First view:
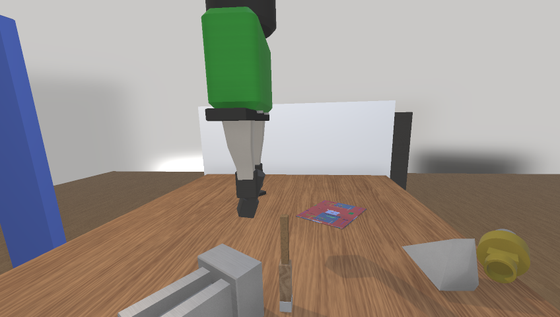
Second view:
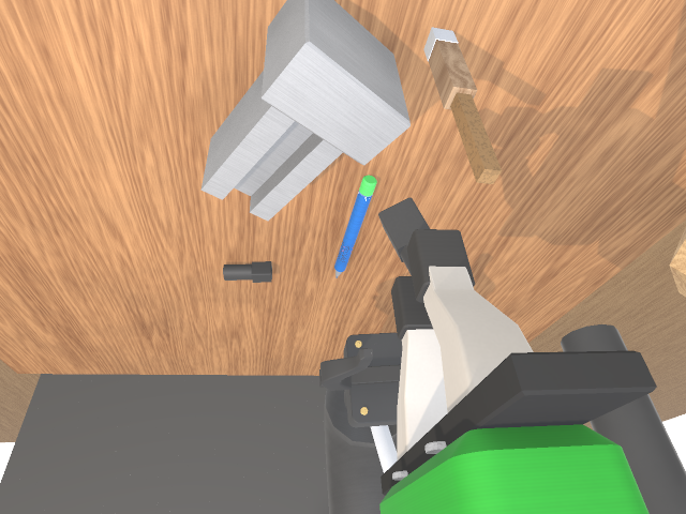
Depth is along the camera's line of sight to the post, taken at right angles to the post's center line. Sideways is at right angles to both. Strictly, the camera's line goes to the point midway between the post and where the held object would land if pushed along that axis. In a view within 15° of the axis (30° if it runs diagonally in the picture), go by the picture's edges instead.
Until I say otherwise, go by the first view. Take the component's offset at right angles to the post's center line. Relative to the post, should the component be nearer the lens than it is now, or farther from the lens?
Farther

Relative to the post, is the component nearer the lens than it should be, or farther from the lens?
Nearer

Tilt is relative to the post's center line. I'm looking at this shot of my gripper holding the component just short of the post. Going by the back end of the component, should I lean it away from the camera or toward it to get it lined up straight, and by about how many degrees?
Away from the camera, 8.3°

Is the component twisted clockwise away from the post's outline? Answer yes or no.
No

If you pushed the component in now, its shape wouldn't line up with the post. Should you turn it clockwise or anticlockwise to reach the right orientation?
Turn it clockwise.

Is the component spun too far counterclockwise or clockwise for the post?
Counterclockwise

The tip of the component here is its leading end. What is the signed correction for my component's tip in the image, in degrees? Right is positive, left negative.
18.7°

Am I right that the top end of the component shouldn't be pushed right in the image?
Yes

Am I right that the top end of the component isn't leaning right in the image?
No

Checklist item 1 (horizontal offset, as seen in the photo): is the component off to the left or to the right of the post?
Left

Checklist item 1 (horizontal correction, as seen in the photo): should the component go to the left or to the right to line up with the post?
Right

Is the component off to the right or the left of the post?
It's off to the left.

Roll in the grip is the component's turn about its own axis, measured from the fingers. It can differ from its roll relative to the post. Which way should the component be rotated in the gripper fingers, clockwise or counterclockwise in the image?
Clockwise

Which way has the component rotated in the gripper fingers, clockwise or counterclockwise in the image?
Counterclockwise
